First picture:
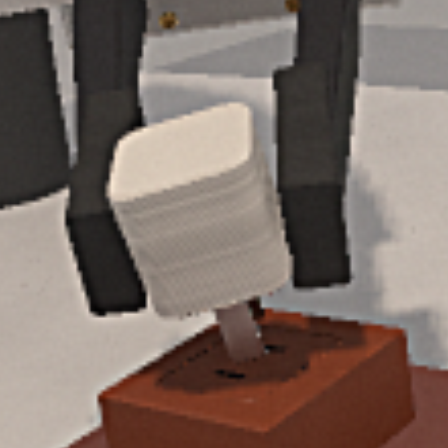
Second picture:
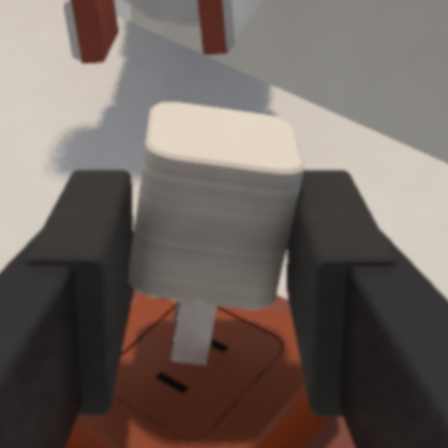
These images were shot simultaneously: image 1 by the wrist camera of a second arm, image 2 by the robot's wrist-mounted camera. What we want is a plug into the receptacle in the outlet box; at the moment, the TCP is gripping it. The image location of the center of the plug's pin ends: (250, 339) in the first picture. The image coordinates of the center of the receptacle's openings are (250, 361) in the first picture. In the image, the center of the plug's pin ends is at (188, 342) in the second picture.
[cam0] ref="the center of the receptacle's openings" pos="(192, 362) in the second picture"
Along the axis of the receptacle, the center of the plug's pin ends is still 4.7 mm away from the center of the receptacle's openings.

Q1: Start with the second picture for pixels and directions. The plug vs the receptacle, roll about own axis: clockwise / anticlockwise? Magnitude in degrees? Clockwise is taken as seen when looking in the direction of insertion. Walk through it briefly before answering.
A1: Across its bottom, its midline runs from (171, 340) to (205, 344)
Matched to the receptacle, that would run from (175, 335) to (202, 350)
So it's rolled about 36° anticlockwise
Answer: Anticlockwise, 36°
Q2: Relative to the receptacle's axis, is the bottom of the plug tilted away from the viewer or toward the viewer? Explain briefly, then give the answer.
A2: If it were straight, the plug would be seen about 45° from end-on
It's seen about 57° from end-on
Its rear end leans 57 - 45 = 12° away from the viewer, so its bottom points toward the viewer
Answer: Toward
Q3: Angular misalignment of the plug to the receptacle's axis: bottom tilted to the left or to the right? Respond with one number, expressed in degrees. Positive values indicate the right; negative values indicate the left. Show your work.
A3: Bottom at (188, 342)
30 mm back along its center line: (213, 197)
If it were straight, that would be at (186, 214)
The difference has a component of 28.1 px to the right
At about 5.92 px/mm, that's 28.1 / 5.92 = 4.7 mm
Its rear end leans asin(4.7 / 30) = 9° that way, so its bottom points to the left
Answer: -9
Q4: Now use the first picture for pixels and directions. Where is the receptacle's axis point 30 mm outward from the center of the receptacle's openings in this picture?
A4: (226, 210)
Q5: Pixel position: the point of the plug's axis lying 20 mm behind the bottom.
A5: (217, 251)
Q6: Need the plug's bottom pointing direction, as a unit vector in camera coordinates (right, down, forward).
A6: [0.25, 0.78, 0.58]
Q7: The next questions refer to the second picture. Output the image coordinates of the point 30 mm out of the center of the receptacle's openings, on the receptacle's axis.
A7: (190, 238)
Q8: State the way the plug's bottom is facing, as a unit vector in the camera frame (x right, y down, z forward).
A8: [-0.15, 0.89, 0.42]
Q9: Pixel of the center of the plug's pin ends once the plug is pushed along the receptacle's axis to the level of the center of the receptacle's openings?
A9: (188, 360)
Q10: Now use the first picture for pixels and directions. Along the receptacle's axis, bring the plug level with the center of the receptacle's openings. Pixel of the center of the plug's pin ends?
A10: (253, 361)
